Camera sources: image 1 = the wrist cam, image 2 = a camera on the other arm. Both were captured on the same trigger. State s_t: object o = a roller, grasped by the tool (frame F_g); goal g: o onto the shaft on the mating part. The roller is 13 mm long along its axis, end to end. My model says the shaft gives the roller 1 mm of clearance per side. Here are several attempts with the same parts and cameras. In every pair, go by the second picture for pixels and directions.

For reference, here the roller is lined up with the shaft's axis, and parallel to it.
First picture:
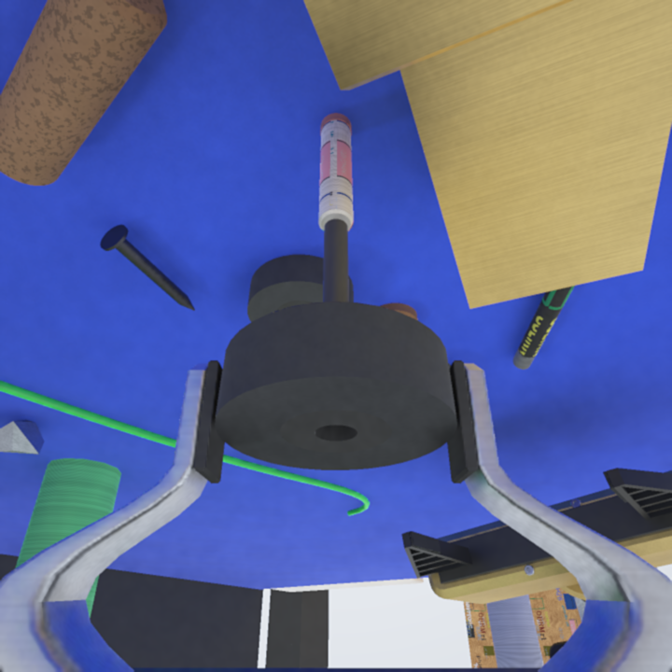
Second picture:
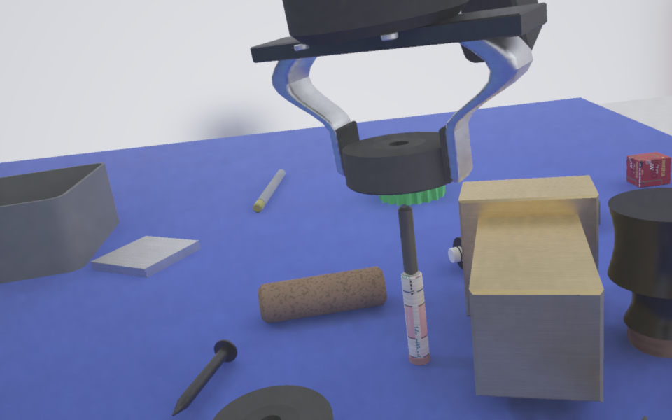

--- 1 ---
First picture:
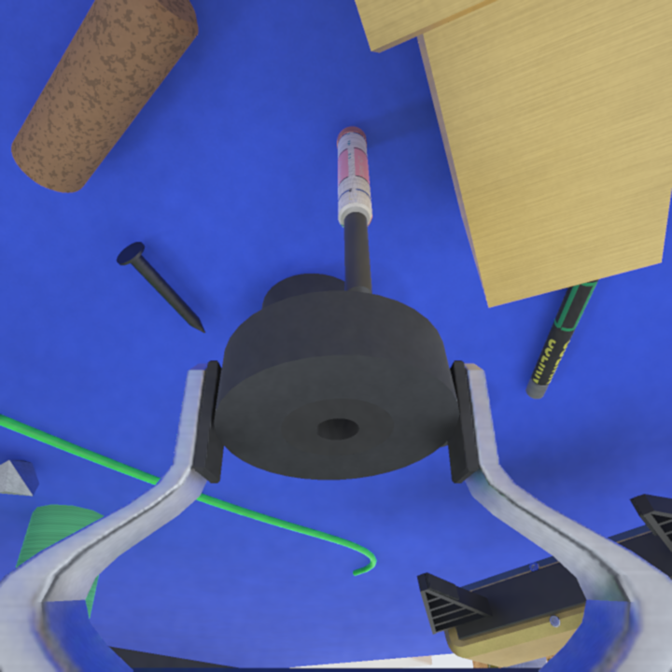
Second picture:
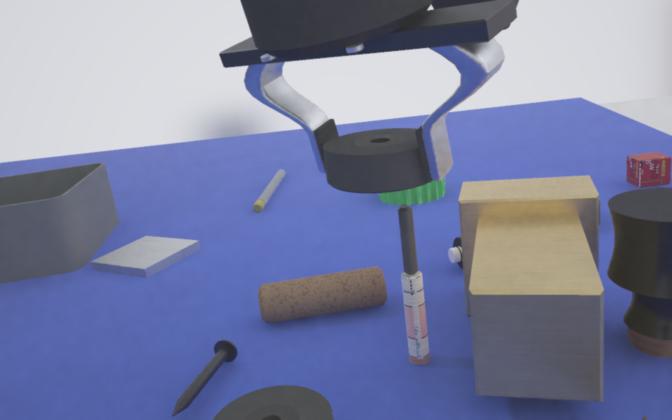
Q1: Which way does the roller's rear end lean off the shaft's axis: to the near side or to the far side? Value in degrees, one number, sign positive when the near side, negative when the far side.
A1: 1.6
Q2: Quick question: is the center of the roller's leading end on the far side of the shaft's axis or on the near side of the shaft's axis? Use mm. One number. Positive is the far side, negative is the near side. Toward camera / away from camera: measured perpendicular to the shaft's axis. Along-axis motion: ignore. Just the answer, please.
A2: -1.4
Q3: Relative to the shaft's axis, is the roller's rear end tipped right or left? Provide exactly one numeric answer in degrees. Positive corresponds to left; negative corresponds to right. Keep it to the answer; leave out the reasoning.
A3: -1.6

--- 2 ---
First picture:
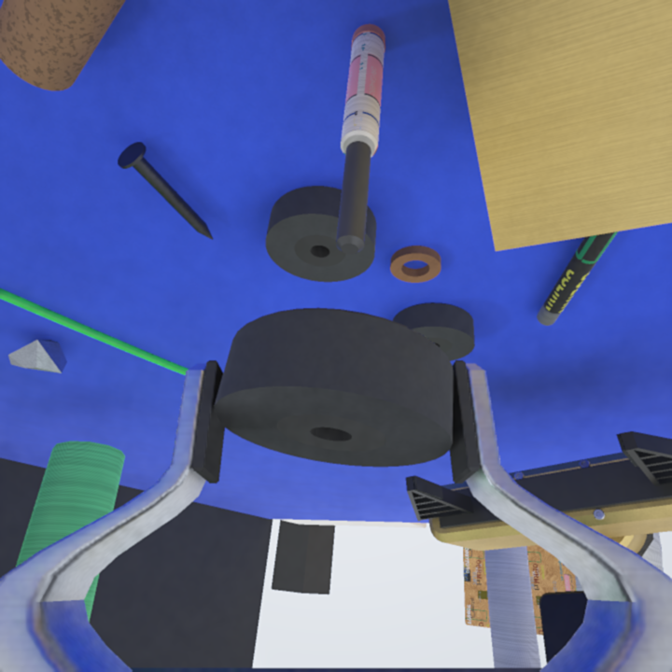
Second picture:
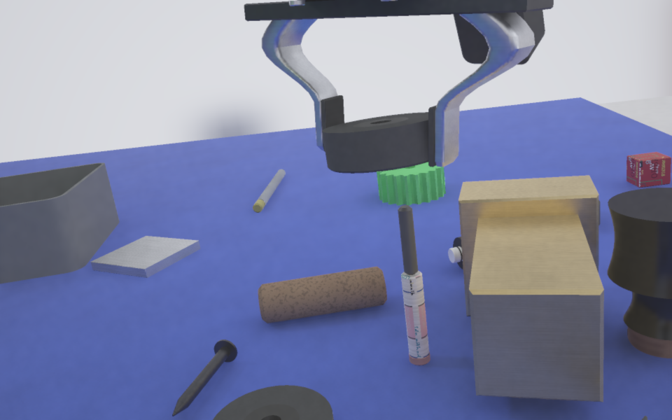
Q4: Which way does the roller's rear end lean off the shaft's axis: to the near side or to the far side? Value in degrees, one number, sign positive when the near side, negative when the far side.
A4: -3.1
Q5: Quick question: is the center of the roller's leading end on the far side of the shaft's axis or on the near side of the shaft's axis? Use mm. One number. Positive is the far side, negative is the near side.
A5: -7.7
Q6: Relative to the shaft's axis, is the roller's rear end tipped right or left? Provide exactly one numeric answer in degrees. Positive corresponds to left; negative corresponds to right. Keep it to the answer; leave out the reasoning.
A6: 1.3
